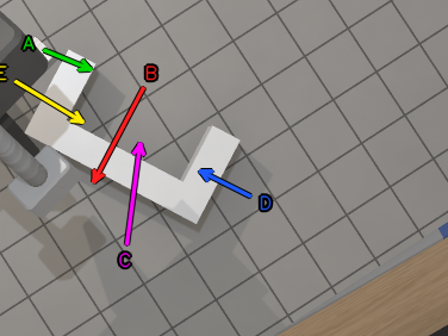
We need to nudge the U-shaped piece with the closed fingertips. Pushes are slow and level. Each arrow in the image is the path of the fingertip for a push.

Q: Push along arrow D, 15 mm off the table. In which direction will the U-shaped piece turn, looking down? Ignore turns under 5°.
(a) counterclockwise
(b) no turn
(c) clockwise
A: b
